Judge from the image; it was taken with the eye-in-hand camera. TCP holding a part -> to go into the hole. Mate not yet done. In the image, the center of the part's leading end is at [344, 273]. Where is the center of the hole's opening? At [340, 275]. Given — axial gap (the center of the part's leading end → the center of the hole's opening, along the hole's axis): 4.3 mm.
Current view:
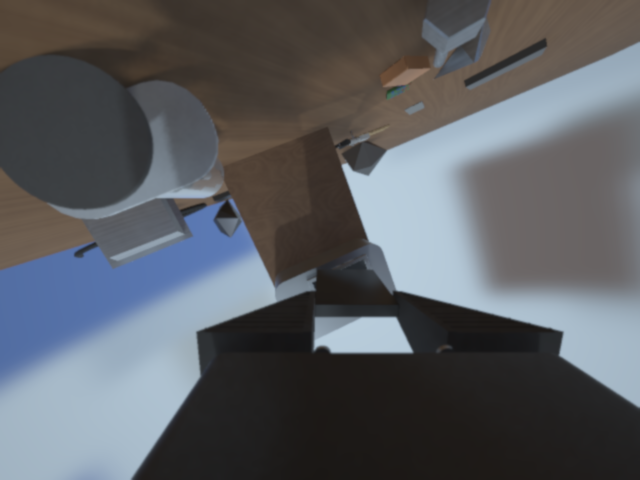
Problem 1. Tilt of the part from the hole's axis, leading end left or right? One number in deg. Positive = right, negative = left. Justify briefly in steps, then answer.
Leading end at [344, 273]
50 mm back along its center line: [354, 304]
If it were straight, that would be at [371, 302]
The difference has a component of 16.5 px left
At about 1.88 px/mm, that's 16.5 / 1.88 = 8.8 mm
Its tail end leans asin(8.8 / 50) = 10° that way, so its leading end points right
So: 10

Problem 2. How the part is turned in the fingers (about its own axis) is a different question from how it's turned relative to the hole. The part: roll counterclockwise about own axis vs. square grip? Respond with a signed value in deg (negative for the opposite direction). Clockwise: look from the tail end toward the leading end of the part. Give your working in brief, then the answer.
Across its leading end, its midline runs from [316, 273] to [372, 273]
Square in the fingers, that would run from [316, 273] to [372, 273]
So it's rolled about 0°
So: 0

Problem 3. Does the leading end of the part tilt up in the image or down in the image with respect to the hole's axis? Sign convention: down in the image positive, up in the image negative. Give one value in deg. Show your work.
Leading end at [344, 273]
50 mm back along its center line: [354, 304]
If it were straight, that would be at [371, 302]
The difference has a component of 1.1 px down in the image
At about 1.86 px/mm, that's 1.1 / 1.86 = 0.6 mm
Its tail end leans asin(0.6 / 50) = 1° that way, so its leading end points up in the image
So: -1

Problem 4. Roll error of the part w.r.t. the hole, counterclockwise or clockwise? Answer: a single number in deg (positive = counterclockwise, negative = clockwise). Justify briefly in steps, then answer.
Across its leading end, its midline runs from [316, 273] to [372, 273]
Matched to the hole, that would run from [318, 284] to [371, 263]
So it's rolled about 22° clockwise
So: -22

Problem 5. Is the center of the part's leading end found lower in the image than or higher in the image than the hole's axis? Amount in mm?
2.5 mm higher
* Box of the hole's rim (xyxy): [312, 259, 367, 292]
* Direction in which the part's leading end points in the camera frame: [0.00, -0.17, 0.99]
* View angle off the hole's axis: 23°
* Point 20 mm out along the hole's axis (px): [348, 284]
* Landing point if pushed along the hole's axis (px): [343, 272]
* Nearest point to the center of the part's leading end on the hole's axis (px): [341, 277]
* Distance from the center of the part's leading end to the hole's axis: 3.2 mm
